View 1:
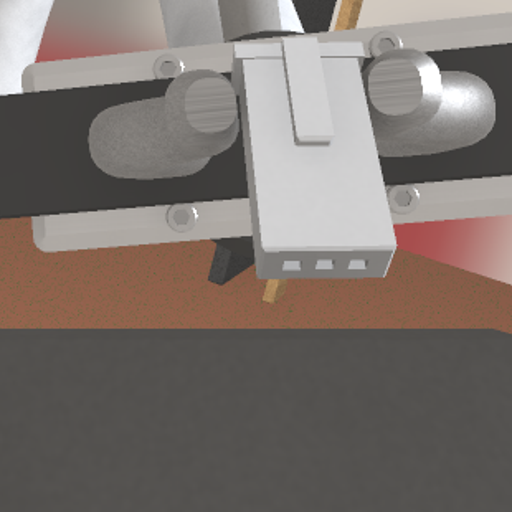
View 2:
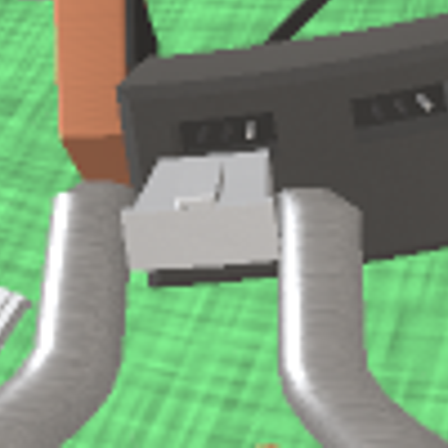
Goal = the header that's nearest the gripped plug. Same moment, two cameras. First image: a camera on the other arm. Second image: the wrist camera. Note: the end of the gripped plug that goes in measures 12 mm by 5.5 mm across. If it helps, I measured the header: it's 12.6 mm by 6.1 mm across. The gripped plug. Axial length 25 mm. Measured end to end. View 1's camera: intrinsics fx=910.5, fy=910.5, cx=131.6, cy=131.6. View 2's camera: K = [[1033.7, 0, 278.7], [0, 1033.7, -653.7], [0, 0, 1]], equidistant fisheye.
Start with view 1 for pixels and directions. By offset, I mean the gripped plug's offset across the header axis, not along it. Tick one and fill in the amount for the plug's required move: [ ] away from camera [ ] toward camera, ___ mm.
Toward camera, 2.3 mm
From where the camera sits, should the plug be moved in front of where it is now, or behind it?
in front
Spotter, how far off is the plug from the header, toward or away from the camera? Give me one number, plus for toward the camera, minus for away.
-2.3 mm
